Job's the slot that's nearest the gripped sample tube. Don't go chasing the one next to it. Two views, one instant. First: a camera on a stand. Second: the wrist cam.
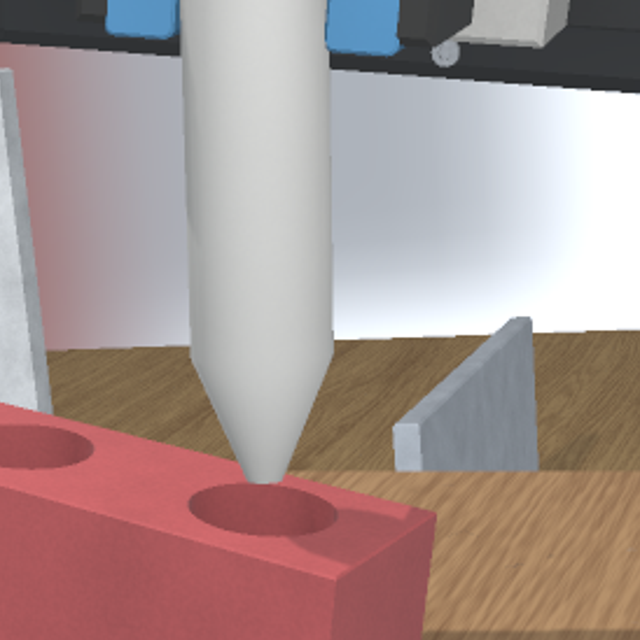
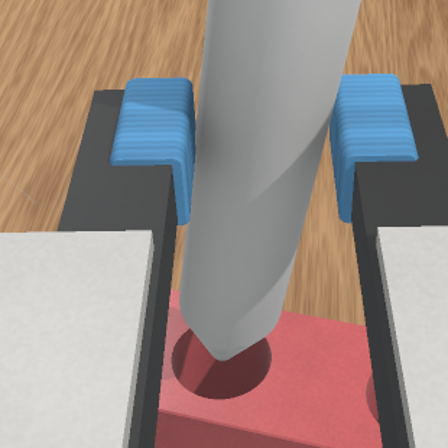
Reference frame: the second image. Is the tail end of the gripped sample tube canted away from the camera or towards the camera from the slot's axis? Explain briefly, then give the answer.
If it were straight, the gripped sample tube would be seen about 39° from end-on
It's seen about 31° from end-on
Its tail end leans 39 - 31 = 8° towards the camera, so its tip points away from the camera
Final answer: towards
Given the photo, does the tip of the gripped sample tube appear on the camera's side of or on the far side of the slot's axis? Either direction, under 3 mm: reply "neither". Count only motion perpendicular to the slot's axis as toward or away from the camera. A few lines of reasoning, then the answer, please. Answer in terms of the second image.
The second image: tip at (222, 350), slot at (221, 356)
The first image: tip at (264, 480), slot at (262, 509)
Let g be the gap along the axis, d the offset away from the second image's camera, and s the offset to the right in the second image
s ≈ 0.3 mm
In the second image it looks 1.5 mm out along the axis: 0.62 g + 0.79 d = 1.5
In the first image it looks 4.4 mm out along the axis: 0.94 g - 0.35 d + 0.05 s = 4.4
Solving: g = 4.2 mm, d = -1.4 mm
Final answer: neither
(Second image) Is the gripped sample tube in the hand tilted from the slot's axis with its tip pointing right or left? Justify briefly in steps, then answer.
Tip at (222, 350)
50 mm back along its center line: (247, 203)
If it were straight, that would be at (210, 177)
The difference has a component of 35.1 px right
At about 5.5 px/mm, that's 35.1 / 5.5 = 6.4 mm
Its tail end leans asin(6.4 / 50) = 7° that way, so its tip points left
Final answer: left
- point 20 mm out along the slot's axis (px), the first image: (273, 383)
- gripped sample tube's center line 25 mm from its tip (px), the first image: (261, 315)
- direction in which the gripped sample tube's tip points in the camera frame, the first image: [0.05, 0.97, 0.22]
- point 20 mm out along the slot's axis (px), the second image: (217, 297)
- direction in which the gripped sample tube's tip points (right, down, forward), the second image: [-0.11, 0.69, 0.72]
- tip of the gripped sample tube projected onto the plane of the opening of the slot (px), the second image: (222, 361)
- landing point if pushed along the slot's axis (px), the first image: (262, 505)
